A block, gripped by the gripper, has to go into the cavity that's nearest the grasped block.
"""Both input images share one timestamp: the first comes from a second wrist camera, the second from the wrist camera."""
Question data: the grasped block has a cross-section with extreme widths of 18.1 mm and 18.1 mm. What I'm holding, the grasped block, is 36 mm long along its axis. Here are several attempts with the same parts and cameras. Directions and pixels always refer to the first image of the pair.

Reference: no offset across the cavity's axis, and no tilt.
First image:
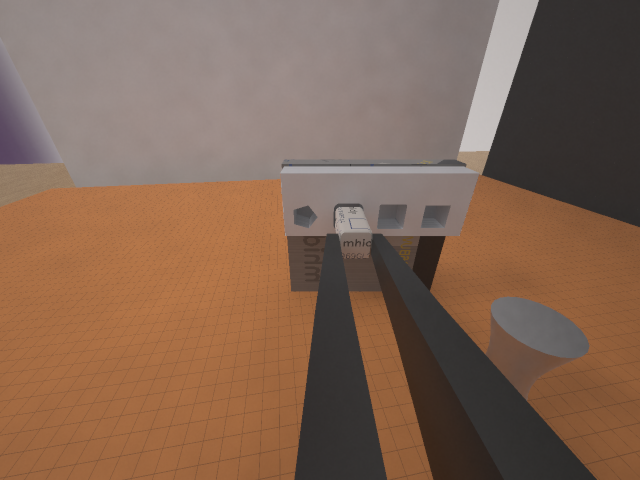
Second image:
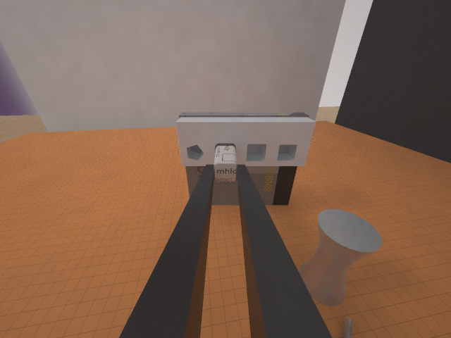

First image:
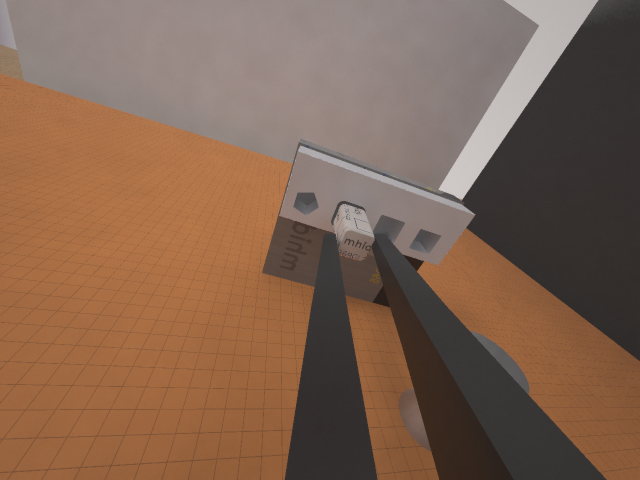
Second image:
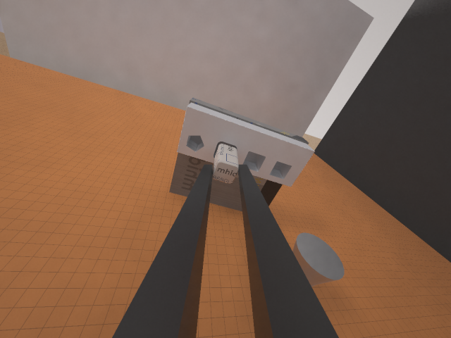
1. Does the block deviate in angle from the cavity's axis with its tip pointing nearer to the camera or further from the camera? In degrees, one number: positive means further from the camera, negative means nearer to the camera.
0

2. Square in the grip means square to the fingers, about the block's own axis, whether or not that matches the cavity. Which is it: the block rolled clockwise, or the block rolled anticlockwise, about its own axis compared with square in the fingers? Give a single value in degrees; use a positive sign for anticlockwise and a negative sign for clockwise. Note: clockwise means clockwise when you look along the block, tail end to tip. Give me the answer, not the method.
-19

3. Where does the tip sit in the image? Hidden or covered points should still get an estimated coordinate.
[348, 218]

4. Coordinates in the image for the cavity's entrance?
[347, 216]

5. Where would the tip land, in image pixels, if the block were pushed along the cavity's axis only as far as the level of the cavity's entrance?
[348, 217]

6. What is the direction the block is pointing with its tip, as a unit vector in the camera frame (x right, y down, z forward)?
[0.01, -0.50, 0.86]

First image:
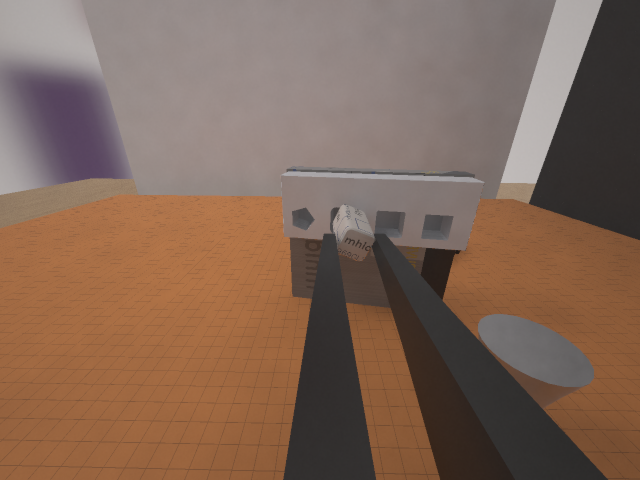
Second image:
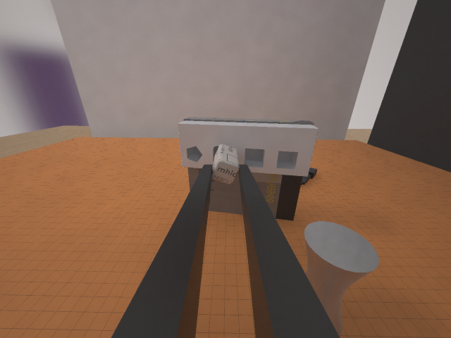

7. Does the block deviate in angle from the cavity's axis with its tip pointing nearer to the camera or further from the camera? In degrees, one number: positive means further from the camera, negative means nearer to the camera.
-4

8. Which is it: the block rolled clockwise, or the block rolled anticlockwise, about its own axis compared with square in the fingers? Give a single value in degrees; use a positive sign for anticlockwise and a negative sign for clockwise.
-23

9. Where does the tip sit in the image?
[348, 218]

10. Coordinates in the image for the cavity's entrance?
[344, 221]

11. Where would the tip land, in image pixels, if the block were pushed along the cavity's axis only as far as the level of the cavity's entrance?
[348, 218]

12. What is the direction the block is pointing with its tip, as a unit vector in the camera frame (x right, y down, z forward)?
[0.00, -0.49, 0.87]

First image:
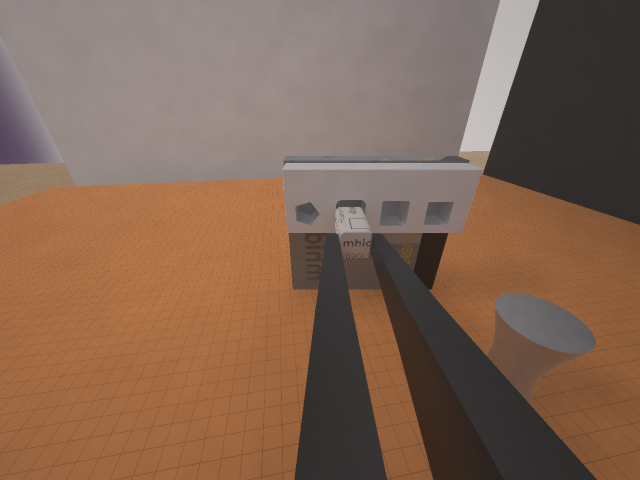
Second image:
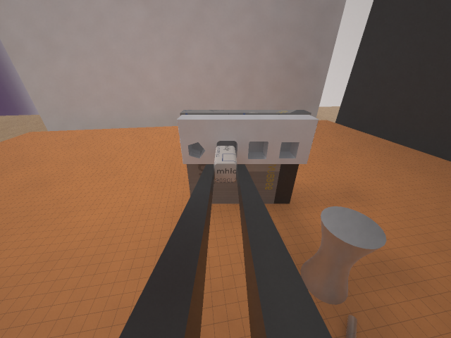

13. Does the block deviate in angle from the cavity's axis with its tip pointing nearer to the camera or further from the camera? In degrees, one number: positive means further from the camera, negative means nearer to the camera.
0

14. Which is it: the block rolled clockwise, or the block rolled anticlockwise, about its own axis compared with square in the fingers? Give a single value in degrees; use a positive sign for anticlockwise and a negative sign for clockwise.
0

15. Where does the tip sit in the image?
[348, 218]

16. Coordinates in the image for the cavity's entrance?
[350, 213]

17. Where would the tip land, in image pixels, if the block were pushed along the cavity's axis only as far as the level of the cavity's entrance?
[348, 217]

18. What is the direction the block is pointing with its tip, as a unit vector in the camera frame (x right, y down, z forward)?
[0.00, -0.49, 0.87]
